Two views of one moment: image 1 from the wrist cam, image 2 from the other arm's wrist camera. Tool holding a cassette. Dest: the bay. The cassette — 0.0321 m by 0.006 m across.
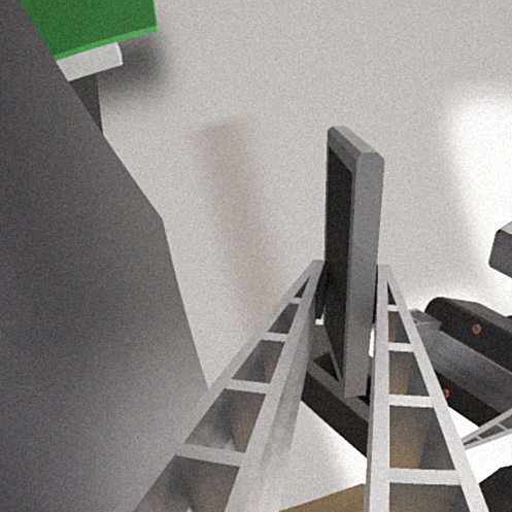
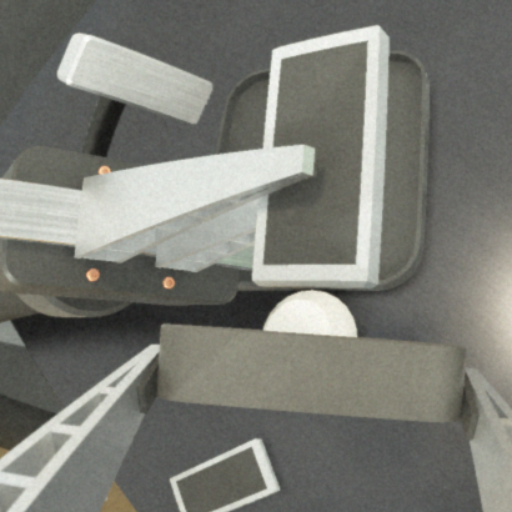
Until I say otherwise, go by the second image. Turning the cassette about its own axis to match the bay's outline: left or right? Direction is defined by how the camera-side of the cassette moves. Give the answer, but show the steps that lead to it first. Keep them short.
Across its tip, its midline runs from (262, 286) to (367, 288)
Matched to the bay, that would run from (251, 283) to (372, 291)
So it's rolled about 28° left
=> Right
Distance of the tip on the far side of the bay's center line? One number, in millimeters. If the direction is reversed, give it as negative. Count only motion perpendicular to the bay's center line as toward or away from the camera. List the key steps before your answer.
The second image: tip at (311, 287), bay at (308, 333)
The first image: tip at (342, 363), bay at (356, 380)
Let g be the gap along the axis, d the offset away from the second image's camera, and s the offset to the right in the second image
s ≈ 0.1 mm
In the second image it looks 11.4 mm out along the axis: 1.0 g - 0.01 d = 11.4
In the first image it looks -4.8 mm across the axis (right is positive): -0.67 d - 0.74 s = -4.8
Solving: g = 11.5 mm, d = 7.1 mm
=> 7.1
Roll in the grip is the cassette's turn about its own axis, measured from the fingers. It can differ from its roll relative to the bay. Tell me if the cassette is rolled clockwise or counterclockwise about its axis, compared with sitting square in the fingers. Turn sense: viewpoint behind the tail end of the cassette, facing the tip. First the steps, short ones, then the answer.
Across its tip, its midline runs from (262, 286) to (367, 288)
Square in the fingers, that would run from (274, 288) to (356, 285)
So it's rolled about 18° counterclockwise
=> Counterclockwise
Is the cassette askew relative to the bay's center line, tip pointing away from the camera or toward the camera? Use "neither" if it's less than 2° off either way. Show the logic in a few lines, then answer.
Tip at (311, 287)
50 mm back along its center line: (325, 97)
If it were straight, that would be at (325, 97)
The difference has a component of 0.0 px away from the camera
At about 1.59 px/mm, that's 0.0 / 1.59 = 0.0 mm
Its tail end leans asin(0.0 / 50) = 0° that way
=> neither
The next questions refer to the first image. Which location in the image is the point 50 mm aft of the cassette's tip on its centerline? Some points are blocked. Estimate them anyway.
(349, 209)
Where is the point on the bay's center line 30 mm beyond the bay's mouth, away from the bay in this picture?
(361, 305)
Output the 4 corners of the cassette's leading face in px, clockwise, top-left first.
(327, 335), (337, 334), (359, 395), (347, 397)
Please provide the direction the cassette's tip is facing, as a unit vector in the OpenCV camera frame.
[-0.04, 0.87, 0.49]
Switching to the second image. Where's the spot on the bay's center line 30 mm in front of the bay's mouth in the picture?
(317, 206)
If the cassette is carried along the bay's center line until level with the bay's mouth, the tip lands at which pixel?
(308, 334)
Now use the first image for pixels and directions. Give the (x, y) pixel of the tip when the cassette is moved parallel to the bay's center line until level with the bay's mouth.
(340, 390)
